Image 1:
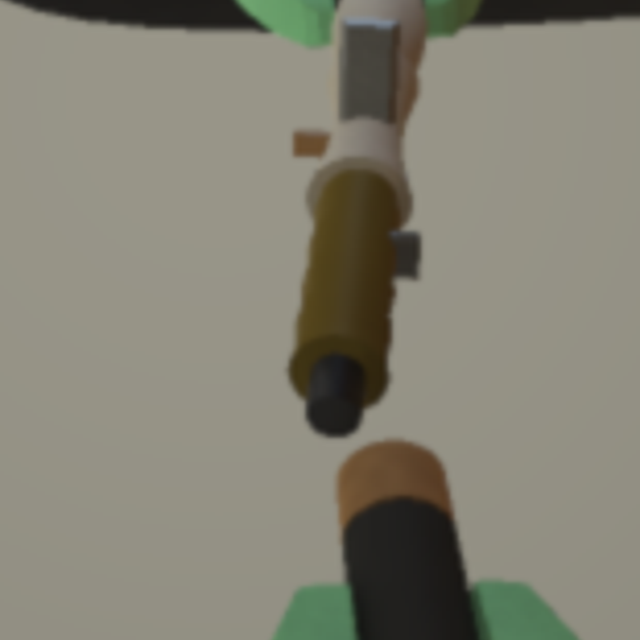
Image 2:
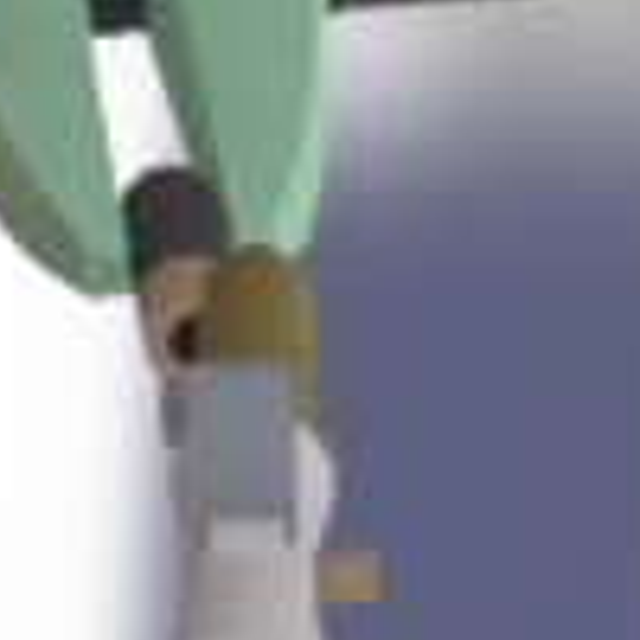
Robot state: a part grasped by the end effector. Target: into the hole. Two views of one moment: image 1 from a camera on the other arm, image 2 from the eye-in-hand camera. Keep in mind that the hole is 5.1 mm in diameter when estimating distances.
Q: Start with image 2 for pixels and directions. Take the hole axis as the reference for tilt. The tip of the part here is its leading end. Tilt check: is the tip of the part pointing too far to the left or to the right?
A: right

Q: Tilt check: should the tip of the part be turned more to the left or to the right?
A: left

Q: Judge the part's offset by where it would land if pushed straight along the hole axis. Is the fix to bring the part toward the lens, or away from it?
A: Away from the lens, 5.3 mm.

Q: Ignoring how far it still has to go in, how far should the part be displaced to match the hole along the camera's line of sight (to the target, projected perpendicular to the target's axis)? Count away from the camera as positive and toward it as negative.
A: +5.3 mm

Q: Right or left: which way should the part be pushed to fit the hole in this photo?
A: It should be pushed to the left.

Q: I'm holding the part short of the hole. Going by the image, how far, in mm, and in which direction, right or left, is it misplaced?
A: 5.8 mm, right

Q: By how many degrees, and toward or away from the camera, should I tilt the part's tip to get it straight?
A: 3 degrees, toward the camera.
